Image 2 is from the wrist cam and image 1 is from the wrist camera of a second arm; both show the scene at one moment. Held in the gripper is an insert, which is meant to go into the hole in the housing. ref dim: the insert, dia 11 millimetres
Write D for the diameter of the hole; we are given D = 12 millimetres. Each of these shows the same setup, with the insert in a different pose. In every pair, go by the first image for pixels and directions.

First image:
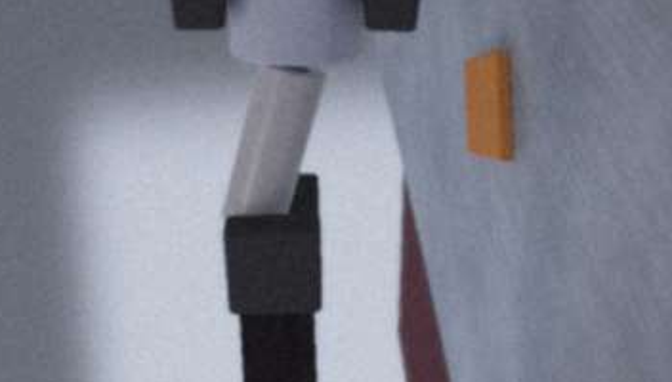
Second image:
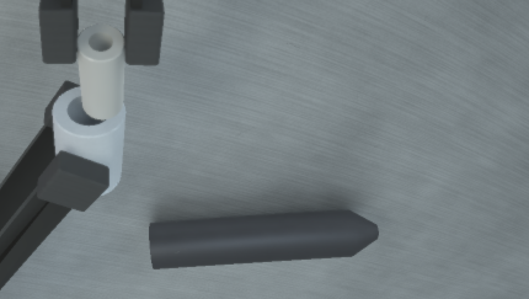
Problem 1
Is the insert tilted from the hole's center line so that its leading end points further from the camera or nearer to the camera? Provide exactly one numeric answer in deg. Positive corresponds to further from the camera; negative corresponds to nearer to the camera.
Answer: 2
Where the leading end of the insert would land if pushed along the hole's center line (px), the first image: [293, 46]

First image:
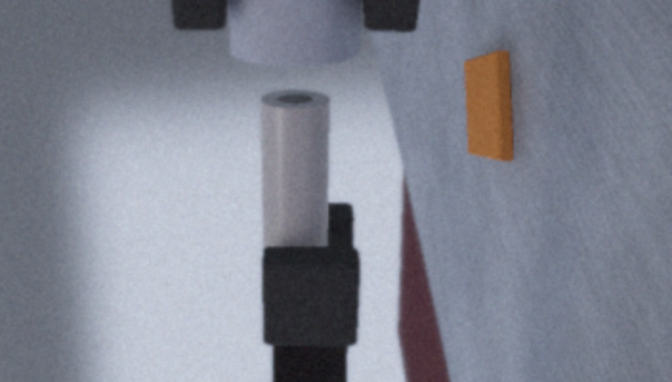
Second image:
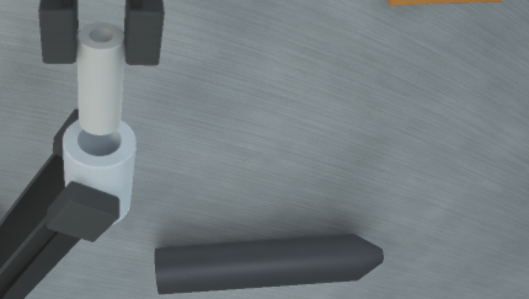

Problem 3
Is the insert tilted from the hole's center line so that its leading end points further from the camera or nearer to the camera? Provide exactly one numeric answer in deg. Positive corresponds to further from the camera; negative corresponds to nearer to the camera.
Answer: 0
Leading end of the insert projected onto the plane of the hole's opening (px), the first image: [295, 51]

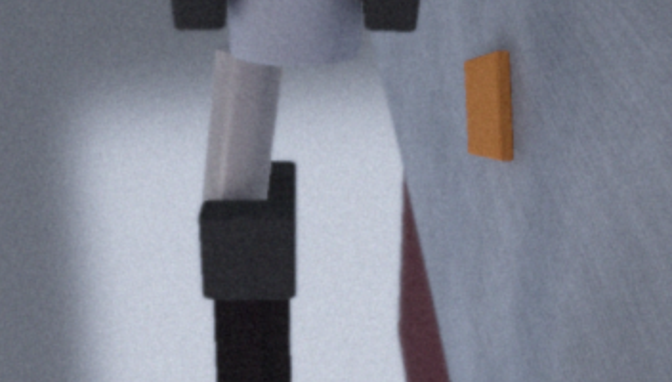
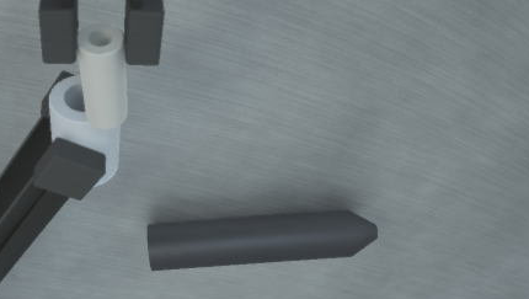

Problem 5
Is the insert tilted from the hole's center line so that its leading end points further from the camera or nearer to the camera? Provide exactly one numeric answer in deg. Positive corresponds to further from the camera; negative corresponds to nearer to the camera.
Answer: 4
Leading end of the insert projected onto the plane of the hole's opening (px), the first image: [250, 43]

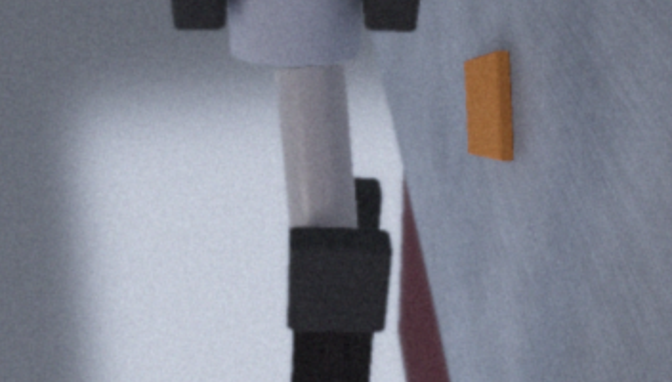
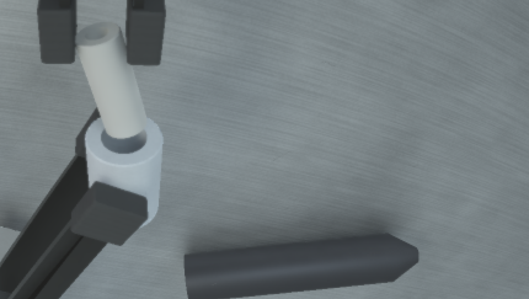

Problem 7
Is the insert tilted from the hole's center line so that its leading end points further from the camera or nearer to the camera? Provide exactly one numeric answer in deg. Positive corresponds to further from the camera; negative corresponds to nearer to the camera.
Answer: 13
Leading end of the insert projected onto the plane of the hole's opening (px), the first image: [309, 50]
